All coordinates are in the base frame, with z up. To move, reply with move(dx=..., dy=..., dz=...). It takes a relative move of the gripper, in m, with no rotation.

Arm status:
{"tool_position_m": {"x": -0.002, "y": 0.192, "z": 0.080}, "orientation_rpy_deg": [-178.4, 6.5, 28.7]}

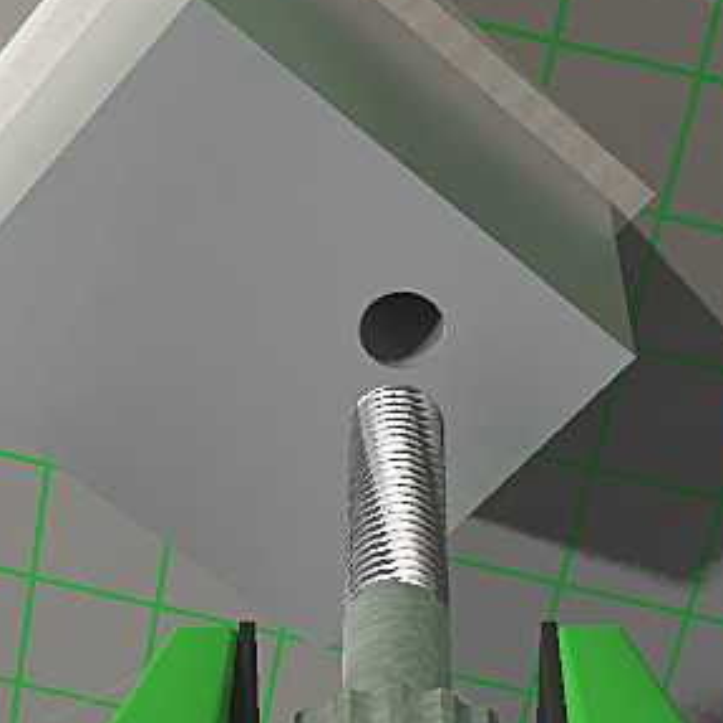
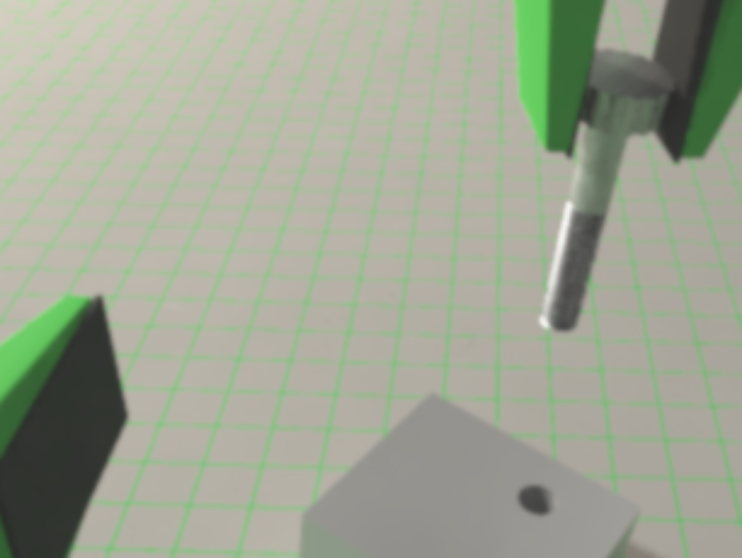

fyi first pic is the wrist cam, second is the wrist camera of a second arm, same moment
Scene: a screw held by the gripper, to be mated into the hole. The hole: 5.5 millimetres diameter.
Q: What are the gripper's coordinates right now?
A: {"x": -0.002, "y": 0.192, "z": 0.080}
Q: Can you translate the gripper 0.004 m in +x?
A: move(dx=0.004, dy=0.000, dz=0.000)
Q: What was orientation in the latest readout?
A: [-178.4, 6.5, 28.7]
